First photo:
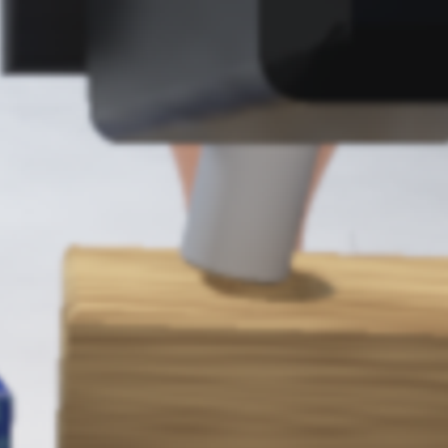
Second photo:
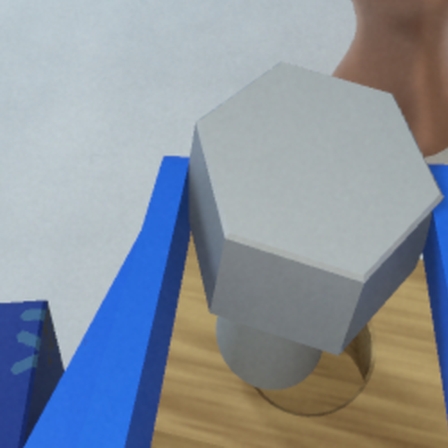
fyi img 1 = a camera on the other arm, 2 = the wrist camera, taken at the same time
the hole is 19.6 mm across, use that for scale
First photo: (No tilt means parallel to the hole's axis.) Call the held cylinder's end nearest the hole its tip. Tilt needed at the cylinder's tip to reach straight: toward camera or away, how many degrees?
Away, 3°
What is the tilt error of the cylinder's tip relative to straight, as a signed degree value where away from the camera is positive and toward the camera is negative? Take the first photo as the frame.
-3°
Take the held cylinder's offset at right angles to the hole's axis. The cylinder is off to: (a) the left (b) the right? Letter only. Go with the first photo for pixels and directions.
a
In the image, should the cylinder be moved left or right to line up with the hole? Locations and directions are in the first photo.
Right
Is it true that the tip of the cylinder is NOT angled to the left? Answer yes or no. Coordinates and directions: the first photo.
no
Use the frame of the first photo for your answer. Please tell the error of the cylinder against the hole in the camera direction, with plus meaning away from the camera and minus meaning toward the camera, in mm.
-2.1 mm
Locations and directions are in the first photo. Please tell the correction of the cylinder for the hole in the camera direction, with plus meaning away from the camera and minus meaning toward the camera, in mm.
+2.1 mm
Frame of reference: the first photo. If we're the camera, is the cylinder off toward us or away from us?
toward us
